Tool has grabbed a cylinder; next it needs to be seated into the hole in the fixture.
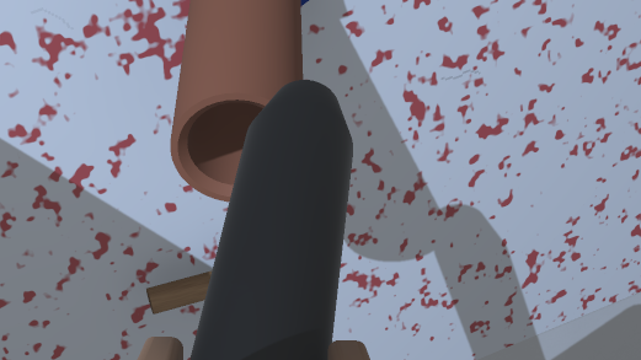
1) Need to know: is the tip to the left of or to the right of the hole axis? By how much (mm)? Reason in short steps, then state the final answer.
Tip at [305, 109], hole at [237, 151]
Gap along the axis ≈ 2.3 mm
Pushed straight in, it lands at [305, 101]
Its miss has a component of 67.1 px to the right
Scale that way ≈ 5.46 px/mm
Offset = 67.1 / 5.46 = 12.3 mm
So: Right, 12.3 mm
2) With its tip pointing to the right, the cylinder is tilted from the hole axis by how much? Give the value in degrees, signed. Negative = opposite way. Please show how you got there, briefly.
Tip at [305, 109]
50 mm back along its center line: [266, 326]
If it were straight, that would be at [313, 327]
The difference has a component of 46.5 px to the left
At about 7.32 px/mm, that's 46.5 / 7.32 = 6.4 mm
Its back end leans asin(6.4 / 50) = 7° that way, so its tip points to the right
So: 7
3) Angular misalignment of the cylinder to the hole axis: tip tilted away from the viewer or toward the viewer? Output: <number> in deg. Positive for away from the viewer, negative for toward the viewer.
0
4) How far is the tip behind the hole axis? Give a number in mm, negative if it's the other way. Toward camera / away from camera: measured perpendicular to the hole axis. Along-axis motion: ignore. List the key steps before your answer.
Tip at [305, 109], hole at [237, 151]
Gap along the axis ≈ 2.3 mm
Pushed straight in, it lands at [305, 101]
Its miss has a component of 50.0 px toward the viewer
Scale that way ≈ 4.55 px/mm
Offset = 50.0 / 4.55 = 11.0 mm
So: -11.0
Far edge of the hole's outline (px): [238, 190]
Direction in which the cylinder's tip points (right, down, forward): [0.15, -0.77, 0.62]
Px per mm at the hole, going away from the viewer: 4.3
